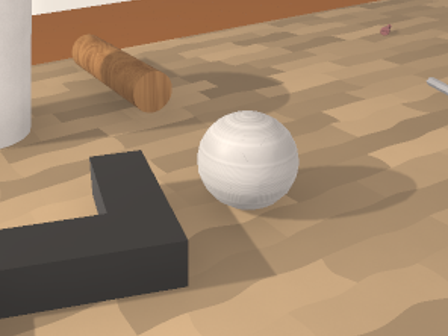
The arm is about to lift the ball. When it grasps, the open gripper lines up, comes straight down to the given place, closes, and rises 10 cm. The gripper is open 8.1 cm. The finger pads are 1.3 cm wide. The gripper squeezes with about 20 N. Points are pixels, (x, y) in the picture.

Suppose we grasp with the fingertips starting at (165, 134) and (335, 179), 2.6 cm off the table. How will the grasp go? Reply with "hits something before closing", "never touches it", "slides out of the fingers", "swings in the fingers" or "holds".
holds
